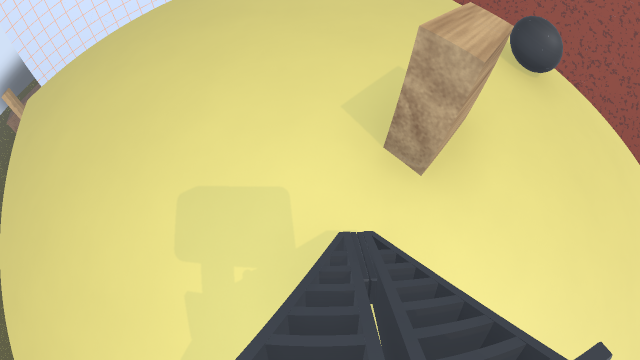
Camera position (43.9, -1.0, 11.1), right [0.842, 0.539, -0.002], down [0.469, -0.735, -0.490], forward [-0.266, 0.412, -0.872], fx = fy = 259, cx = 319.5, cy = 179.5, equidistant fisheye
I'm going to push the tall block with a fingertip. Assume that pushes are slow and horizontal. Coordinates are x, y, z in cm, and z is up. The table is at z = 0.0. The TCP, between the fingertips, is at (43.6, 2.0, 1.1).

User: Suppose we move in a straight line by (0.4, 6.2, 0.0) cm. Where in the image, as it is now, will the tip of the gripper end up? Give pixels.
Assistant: (420, 143)

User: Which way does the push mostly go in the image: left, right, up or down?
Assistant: up

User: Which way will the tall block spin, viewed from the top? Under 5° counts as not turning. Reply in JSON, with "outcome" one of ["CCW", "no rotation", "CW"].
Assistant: {"outcome": "no rotation"}

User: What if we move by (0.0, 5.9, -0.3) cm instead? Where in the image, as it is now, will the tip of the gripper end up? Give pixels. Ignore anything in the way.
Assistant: (409, 147)

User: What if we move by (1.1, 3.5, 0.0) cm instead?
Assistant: (412, 189)
